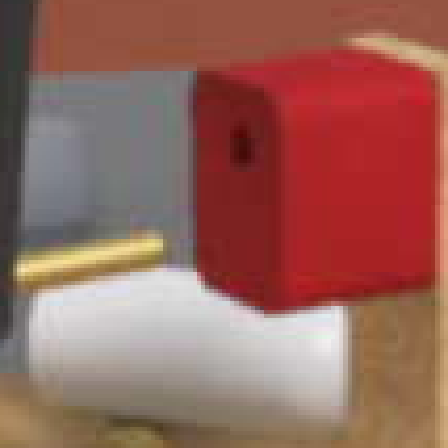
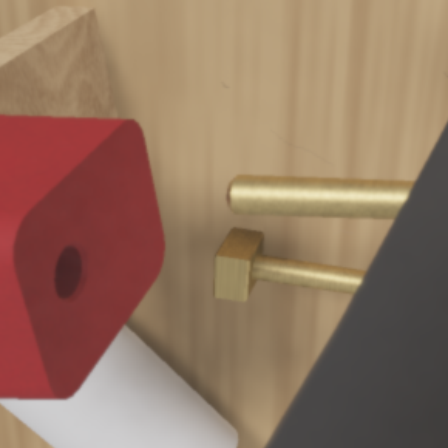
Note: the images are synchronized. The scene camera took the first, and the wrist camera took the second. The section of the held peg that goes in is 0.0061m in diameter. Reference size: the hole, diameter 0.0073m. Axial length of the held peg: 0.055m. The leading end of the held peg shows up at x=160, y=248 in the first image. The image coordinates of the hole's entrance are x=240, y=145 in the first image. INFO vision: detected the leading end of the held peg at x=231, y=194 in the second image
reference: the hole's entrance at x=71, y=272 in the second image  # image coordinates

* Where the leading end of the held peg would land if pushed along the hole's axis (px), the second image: x=108, y=190
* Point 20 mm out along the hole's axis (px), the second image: x=220, y=275

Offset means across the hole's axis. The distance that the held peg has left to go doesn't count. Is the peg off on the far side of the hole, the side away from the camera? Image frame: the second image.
Yes

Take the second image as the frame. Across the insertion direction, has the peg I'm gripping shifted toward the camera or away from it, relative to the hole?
It has shifted away from the camera.
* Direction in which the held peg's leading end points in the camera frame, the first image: [0.90, -0.21, 0.38]
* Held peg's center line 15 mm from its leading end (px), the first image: x=74, y=265
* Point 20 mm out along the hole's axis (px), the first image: x=129, y=162
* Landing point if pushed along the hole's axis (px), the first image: x=258, y=232
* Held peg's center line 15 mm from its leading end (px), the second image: x=333, y=197

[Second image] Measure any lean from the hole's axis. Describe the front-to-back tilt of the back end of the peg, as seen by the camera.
Leaning away from the camera
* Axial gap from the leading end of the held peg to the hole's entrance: 18 mm

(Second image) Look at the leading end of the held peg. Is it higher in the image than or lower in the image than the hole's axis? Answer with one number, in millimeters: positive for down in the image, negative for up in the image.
-12

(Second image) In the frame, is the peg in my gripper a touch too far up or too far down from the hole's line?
up
